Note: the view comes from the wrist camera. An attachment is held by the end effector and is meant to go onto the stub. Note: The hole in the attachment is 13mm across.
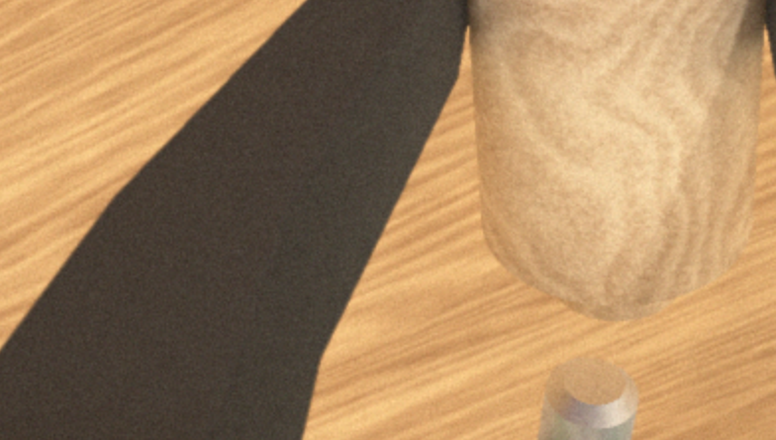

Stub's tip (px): (594, 381)
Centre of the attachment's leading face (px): (616, 275)
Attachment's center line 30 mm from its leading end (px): (616, 68)
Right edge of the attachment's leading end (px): (684, 281)
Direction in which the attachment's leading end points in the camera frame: [0.01, 0.86, 0.51]
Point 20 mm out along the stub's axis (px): (616, 261)
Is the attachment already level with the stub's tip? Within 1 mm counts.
No
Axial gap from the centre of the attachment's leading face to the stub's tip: 17 mm
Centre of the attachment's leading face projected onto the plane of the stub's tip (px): (598, 372)
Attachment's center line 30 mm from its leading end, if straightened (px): (654, 70)
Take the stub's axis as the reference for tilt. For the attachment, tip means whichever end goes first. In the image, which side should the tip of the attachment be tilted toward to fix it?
Left
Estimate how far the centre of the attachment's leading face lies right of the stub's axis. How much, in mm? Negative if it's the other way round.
0
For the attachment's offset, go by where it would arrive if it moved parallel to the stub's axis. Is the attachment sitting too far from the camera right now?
Yes
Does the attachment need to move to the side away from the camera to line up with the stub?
No
